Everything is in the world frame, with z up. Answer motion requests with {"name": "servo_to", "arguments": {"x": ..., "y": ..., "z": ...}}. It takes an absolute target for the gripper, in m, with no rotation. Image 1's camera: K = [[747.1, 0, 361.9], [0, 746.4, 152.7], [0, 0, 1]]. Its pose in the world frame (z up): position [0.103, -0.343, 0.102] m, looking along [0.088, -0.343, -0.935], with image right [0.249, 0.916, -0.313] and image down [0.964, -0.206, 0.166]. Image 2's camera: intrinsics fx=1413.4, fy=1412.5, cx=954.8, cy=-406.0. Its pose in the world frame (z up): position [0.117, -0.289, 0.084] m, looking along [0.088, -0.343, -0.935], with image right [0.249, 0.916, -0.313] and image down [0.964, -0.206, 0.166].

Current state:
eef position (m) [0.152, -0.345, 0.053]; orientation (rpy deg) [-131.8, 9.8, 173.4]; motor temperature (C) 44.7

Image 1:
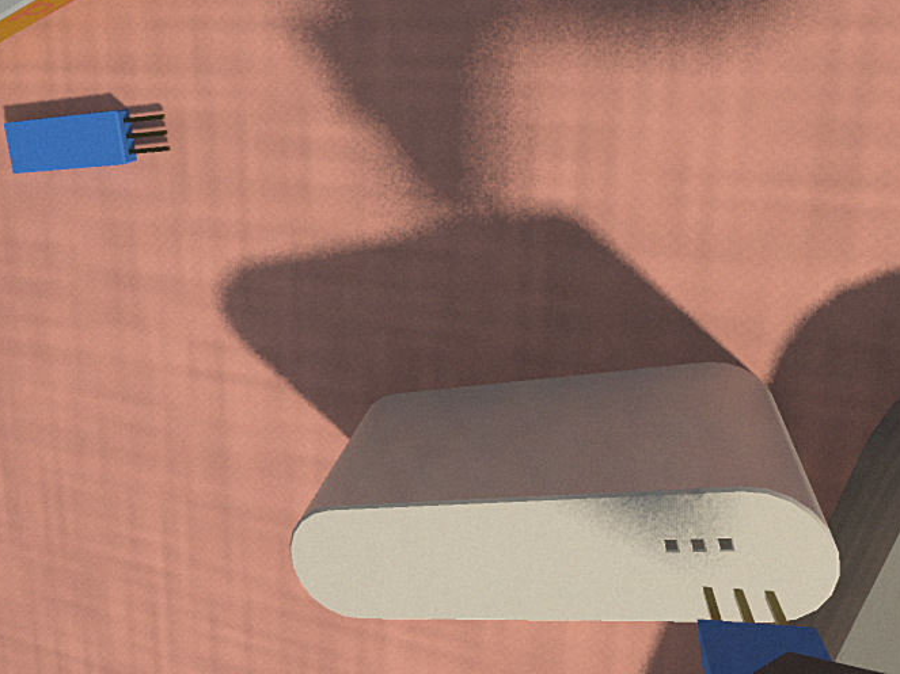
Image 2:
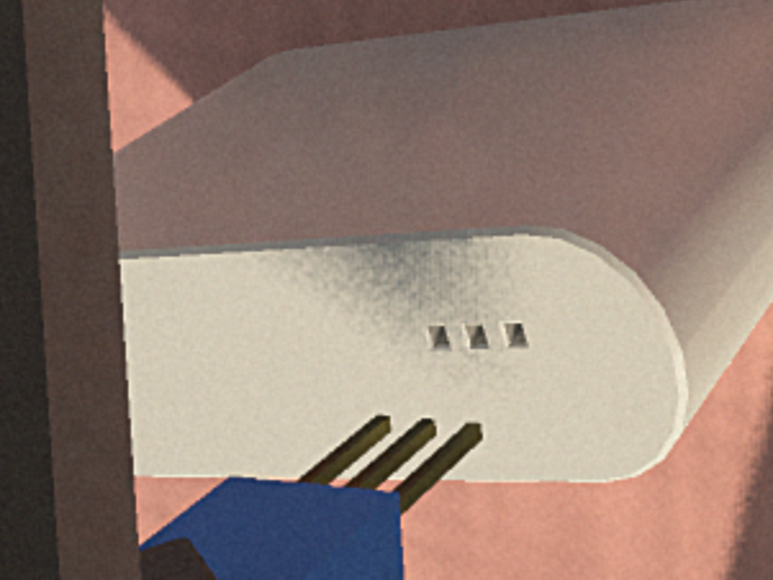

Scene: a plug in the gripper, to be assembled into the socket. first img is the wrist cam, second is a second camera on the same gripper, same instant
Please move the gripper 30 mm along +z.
{"name": "servo_to", "arguments": {"x": 0.152, "y": -0.345, "z": 0.083}}
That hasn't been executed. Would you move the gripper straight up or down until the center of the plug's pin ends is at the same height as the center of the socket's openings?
{"name": "servo_to", "arguments": {"x": 0.152, "y": -0.345, "z": 0.046}}
